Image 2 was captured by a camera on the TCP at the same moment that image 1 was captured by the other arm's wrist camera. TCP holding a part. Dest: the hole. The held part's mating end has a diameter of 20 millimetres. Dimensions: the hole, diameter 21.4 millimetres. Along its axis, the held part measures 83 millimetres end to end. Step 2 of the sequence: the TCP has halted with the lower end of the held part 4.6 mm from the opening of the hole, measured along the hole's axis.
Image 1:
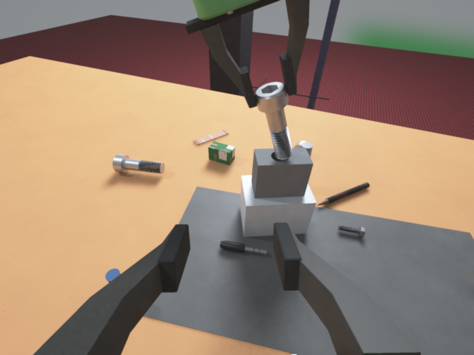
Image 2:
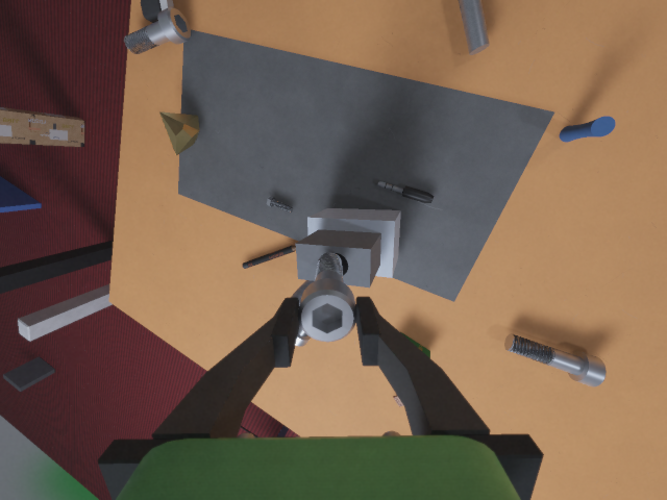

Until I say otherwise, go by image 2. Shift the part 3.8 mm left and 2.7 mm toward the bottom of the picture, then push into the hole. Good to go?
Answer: Not yet. That move goes the wrong way. Tilt the part's back end 18° left, pivoting on its leading end. Move the part 3.8 mm right and 2.7 mm toward the bottom of the picture. Then slide it straight in.
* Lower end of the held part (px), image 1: (284, 154)
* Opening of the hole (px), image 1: (279, 156)
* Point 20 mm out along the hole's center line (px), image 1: (282, 142)
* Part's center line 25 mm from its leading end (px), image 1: (280, 137)
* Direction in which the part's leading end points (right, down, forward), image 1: [0.29, 0.70, 0.66]
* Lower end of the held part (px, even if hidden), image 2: (329, 263)
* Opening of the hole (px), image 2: (335, 265)
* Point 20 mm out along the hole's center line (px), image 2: (327, 274)
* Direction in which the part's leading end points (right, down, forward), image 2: [0.00, -0.29, 0.96]
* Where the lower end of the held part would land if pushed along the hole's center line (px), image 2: (331, 261)
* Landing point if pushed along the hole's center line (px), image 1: (283, 157)
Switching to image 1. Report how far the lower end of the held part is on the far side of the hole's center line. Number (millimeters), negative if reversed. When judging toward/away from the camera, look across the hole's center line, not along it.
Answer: -1.5
